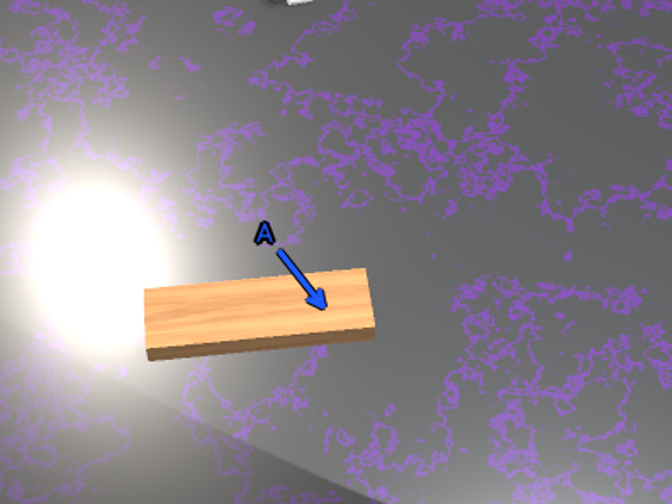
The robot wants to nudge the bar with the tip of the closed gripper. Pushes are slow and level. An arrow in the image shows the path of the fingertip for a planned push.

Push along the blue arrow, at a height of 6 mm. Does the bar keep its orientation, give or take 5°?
No.
